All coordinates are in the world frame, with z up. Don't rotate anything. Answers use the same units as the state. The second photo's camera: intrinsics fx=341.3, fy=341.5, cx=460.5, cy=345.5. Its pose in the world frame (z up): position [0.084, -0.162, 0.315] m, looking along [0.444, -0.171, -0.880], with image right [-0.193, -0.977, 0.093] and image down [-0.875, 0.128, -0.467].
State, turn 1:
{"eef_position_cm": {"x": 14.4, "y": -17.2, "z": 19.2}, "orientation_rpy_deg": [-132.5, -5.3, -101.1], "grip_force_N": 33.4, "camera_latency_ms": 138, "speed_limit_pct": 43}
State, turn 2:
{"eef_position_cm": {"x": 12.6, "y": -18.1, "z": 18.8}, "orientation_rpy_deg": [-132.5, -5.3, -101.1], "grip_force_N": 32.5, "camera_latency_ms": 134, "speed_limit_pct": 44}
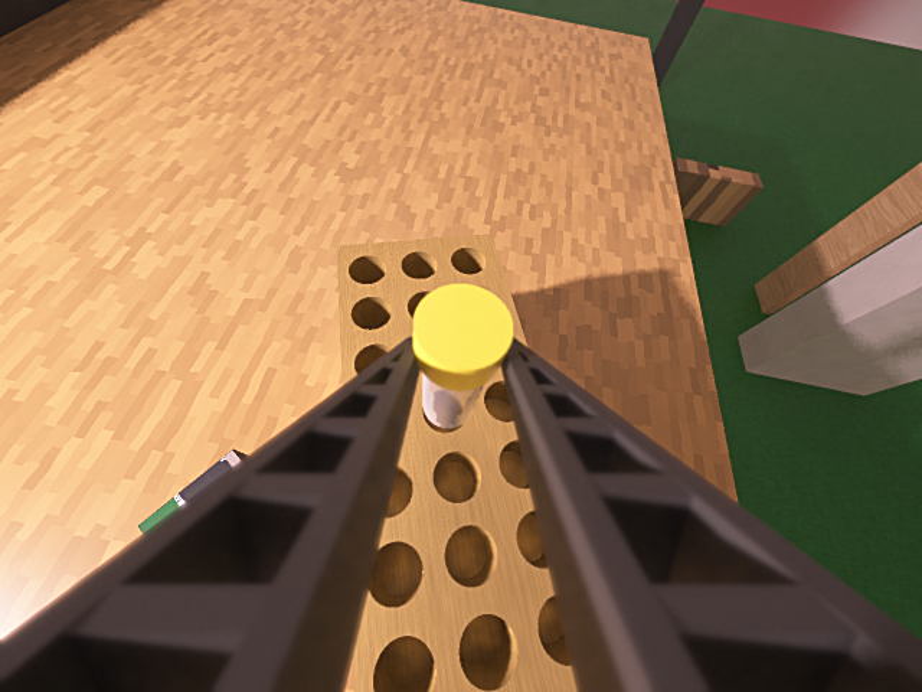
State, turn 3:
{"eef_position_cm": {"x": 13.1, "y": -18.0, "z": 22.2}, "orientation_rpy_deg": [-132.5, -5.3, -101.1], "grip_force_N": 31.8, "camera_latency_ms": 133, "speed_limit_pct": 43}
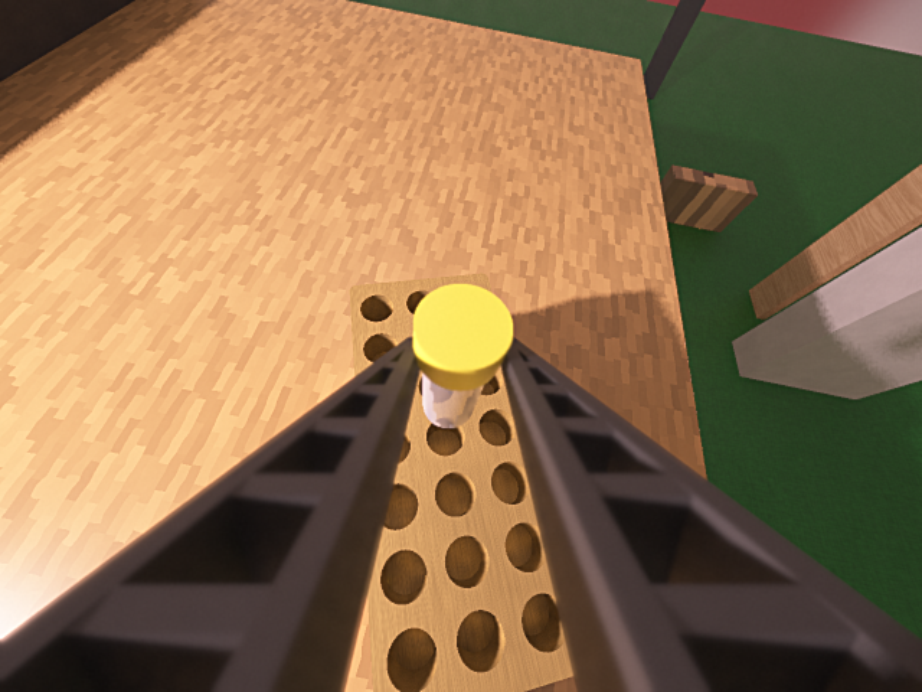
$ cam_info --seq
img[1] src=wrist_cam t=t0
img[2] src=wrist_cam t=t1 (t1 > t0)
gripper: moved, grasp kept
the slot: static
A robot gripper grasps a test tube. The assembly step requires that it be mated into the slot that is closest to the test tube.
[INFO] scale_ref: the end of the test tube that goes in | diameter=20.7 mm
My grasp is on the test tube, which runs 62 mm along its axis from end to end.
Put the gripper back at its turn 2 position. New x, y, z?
{"x": 12.6, "y": -18.1, "z": 18.8}

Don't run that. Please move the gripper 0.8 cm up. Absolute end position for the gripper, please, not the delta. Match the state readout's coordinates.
{"x": 13.1, "y": -18.0, "z": 23.0}
